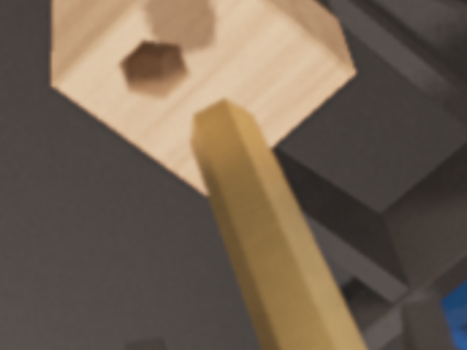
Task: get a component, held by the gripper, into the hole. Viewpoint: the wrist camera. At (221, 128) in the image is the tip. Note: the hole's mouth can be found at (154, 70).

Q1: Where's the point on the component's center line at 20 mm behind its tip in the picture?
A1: (250, 199)

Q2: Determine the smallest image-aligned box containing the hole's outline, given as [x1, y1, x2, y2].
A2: [119, 41, 188, 98]

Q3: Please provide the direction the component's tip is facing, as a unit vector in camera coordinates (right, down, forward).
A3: [-0.19, -0.37, 0.91]

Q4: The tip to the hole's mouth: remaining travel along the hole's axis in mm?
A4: 12.0 mm

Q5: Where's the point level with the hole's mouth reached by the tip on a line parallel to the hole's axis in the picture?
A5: (212, 79)

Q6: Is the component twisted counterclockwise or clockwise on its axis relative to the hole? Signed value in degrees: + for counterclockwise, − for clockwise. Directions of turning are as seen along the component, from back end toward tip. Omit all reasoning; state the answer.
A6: -21.2

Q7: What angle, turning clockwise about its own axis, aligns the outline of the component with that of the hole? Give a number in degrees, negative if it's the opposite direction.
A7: -21.2

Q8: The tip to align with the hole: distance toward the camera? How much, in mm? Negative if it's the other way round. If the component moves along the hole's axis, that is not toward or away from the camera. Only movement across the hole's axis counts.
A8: 2.7

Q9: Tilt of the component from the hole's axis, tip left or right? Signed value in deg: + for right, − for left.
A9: -5.5

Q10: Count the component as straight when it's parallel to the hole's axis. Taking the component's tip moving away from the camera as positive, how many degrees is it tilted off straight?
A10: 9.0°

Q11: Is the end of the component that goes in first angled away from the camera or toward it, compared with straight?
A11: away

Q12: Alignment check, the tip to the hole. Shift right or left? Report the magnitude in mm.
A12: 7.8 mm left
